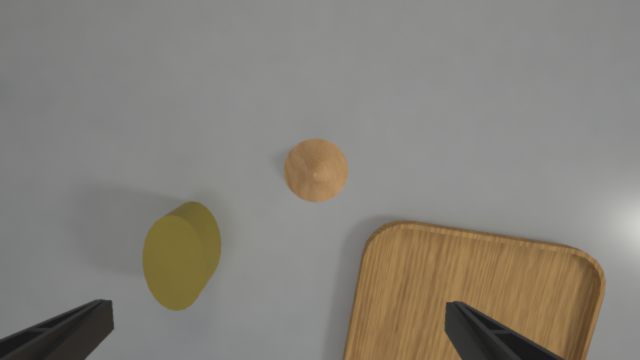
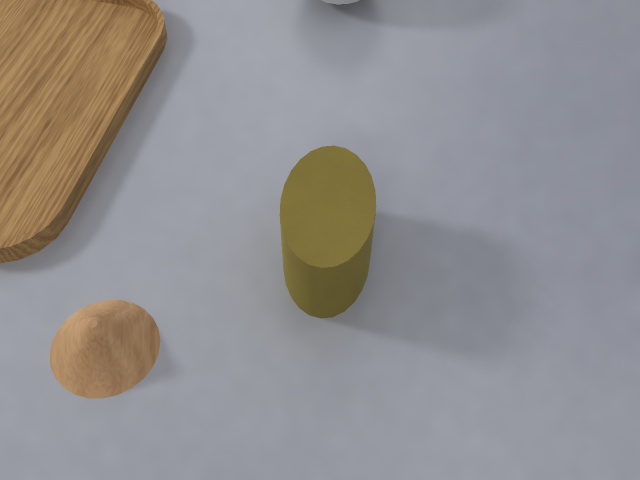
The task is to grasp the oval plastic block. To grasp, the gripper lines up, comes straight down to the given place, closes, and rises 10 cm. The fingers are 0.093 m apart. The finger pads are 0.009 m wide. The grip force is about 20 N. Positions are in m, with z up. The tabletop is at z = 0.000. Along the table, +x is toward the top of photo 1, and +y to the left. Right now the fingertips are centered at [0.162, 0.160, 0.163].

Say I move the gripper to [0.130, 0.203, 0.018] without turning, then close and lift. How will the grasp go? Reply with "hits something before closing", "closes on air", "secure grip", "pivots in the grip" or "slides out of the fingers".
hits something before closing

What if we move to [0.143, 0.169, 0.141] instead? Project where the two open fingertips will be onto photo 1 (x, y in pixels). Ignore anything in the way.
[123, 337] and [394, 338]
